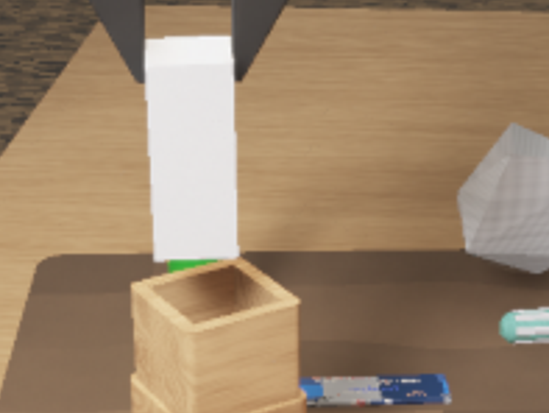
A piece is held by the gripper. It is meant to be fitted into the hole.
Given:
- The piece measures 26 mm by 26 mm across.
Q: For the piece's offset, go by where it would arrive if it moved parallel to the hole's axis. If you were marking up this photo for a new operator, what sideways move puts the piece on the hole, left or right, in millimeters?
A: Right, 5.5 mm

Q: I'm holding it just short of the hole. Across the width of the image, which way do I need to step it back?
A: To the right.

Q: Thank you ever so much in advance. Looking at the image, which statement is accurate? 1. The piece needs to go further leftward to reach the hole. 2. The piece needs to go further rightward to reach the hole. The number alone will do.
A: 2

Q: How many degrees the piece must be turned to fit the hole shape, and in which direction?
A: 27° counterclockwise
